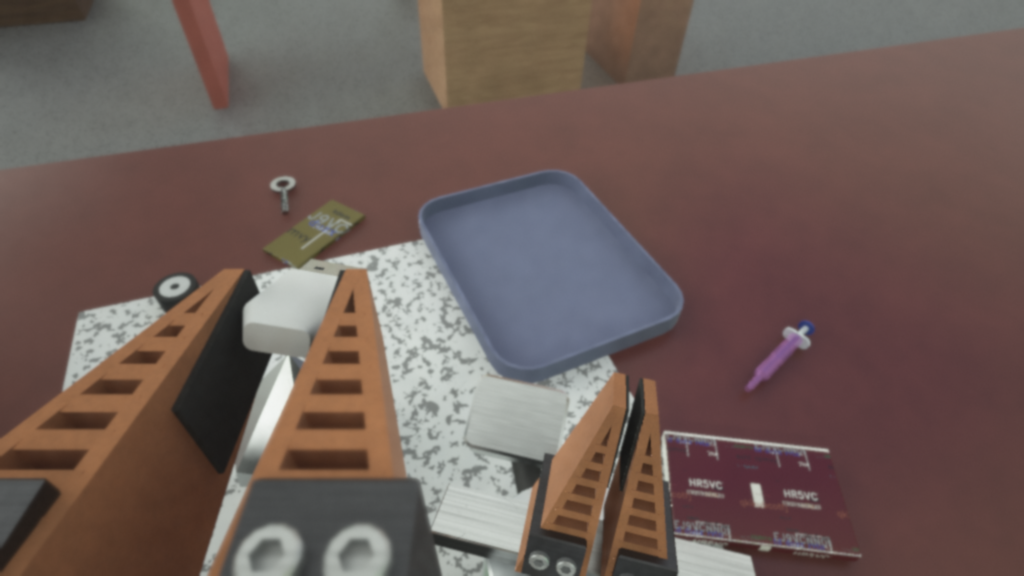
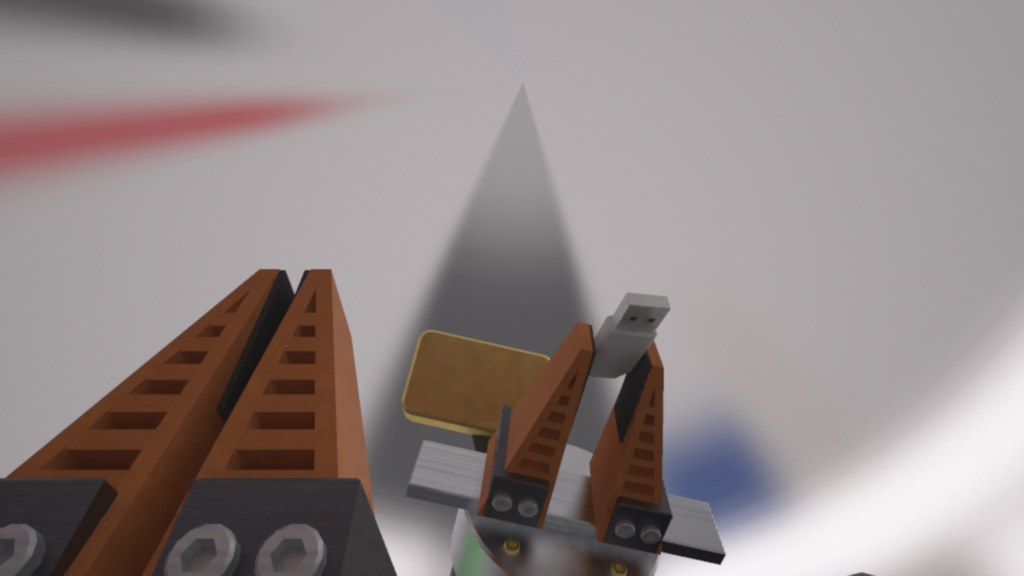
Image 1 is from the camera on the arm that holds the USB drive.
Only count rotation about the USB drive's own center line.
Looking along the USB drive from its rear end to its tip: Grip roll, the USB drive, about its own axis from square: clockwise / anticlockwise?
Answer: clockwise
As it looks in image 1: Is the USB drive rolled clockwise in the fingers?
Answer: yes
